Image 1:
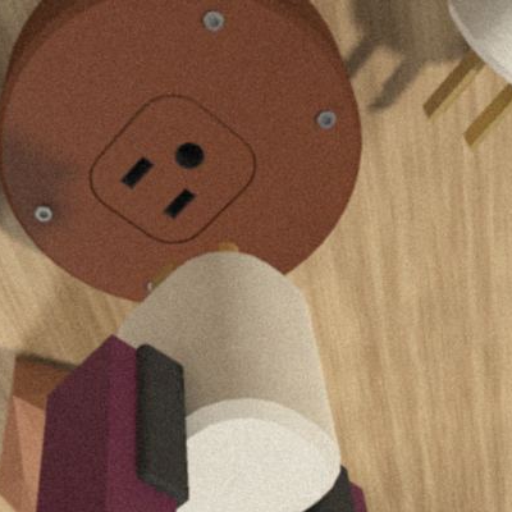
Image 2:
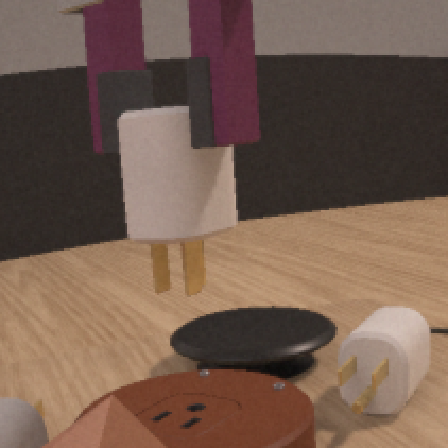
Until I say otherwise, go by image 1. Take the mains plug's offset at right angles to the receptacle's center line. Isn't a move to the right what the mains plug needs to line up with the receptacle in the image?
No
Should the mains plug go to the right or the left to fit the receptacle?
It should go to the left.
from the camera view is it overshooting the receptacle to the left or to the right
to the right
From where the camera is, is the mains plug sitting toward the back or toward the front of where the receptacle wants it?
front
